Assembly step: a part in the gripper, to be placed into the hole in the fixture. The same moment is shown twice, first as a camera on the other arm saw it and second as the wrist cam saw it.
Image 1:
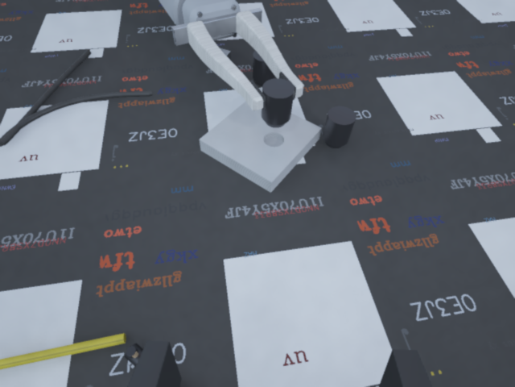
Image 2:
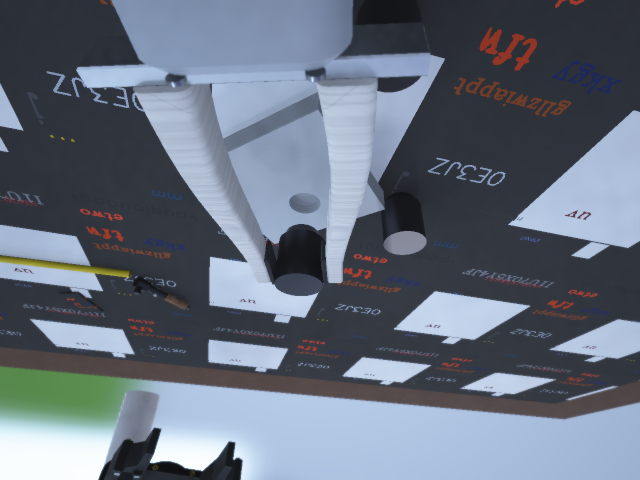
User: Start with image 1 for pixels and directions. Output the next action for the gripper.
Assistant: It's lined up and straight, so slide it straight in.
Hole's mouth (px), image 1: [273, 139]
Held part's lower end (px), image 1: [275, 120]
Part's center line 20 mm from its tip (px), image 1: [277, 101]
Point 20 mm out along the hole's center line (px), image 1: [275, 122]
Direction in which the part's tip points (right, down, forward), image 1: [-0.03, 0.59, 0.81]
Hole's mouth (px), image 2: [304, 203]
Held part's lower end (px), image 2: [302, 233]
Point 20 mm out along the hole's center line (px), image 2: [302, 231]
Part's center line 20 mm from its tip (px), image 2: [300, 264]
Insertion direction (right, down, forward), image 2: [0.03, -0.82, 0.57]
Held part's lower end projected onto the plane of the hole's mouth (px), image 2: [304, 203]
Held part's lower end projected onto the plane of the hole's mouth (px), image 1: [273, 139]
